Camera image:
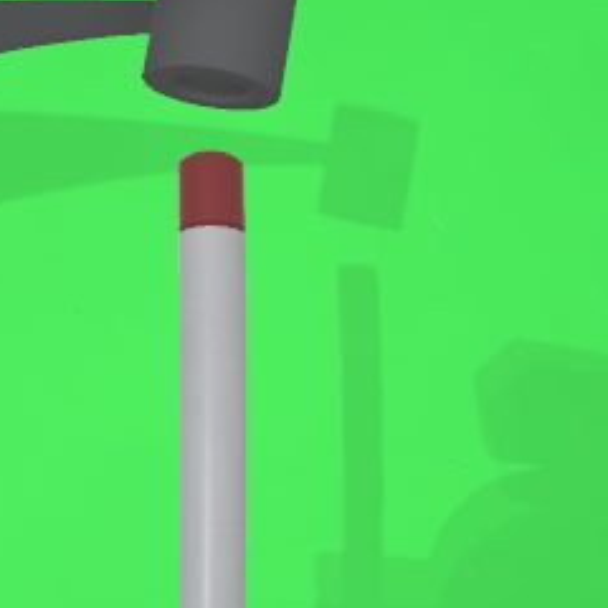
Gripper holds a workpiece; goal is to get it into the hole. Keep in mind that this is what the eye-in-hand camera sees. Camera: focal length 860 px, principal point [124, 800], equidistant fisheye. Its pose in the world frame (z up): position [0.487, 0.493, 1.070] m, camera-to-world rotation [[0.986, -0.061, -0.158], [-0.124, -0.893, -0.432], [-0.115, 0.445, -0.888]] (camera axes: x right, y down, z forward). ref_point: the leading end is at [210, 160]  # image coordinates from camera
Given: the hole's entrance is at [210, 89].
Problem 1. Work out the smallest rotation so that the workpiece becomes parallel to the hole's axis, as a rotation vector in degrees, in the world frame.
[9, -2, -10]
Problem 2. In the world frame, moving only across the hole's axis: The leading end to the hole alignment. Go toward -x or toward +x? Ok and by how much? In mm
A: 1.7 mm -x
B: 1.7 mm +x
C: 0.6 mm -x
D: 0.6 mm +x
A
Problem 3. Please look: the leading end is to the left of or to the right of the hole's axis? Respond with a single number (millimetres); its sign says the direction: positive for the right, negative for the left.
1.8
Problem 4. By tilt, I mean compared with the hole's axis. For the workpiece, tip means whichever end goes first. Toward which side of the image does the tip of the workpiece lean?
Left
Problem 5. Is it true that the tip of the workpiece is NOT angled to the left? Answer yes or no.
no
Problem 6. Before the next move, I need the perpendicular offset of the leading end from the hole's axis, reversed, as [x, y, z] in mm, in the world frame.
[-1.7, 0.5, 0.7]
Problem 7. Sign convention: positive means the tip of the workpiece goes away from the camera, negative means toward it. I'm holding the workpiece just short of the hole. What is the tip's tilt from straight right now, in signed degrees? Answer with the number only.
10
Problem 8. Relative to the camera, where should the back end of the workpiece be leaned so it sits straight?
Away from the camera
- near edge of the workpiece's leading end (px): [211, 150]
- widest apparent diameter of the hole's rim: 73 px
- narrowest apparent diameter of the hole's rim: 21 px
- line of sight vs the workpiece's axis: 66 degrees
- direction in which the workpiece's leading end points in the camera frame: [0.00, -0.94, -0.33]
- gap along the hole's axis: 12.1 mm
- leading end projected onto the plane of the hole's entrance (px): [222, 92]
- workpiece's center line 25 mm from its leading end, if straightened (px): [185, 310]
